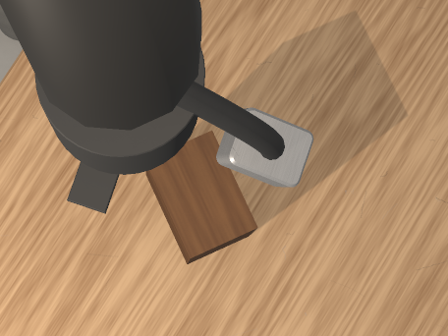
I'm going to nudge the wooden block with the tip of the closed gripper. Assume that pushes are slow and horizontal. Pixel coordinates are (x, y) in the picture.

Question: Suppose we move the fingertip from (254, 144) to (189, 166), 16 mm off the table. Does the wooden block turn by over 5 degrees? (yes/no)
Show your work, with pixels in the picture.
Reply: In the picture, it goes mostly left.
The center of mass is at (199, 200).
The push's line passes above the center of mass.
Pushing left, above the center of mass, turns it counterclockwise.
Answer: yes
